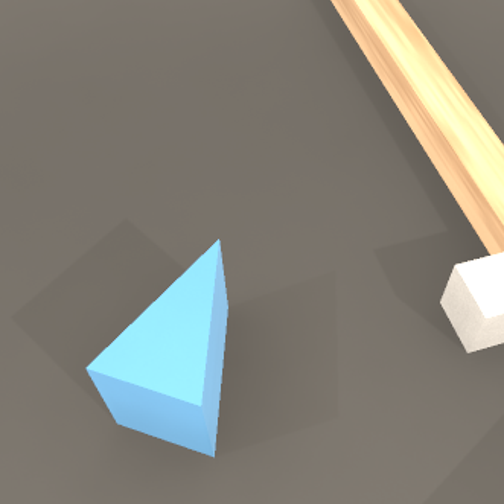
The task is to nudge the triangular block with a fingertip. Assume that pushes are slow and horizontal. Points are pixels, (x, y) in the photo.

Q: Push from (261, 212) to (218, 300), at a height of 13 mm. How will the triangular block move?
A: It slides along with almost no turn.
